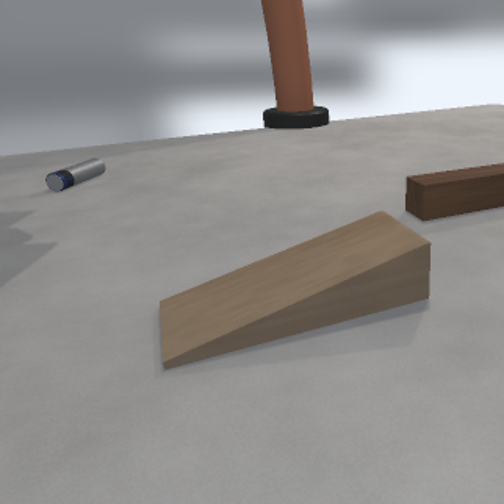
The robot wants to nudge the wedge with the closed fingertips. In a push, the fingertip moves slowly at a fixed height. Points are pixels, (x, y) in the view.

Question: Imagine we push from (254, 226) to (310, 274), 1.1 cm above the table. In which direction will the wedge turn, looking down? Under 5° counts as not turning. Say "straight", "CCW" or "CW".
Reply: CCW
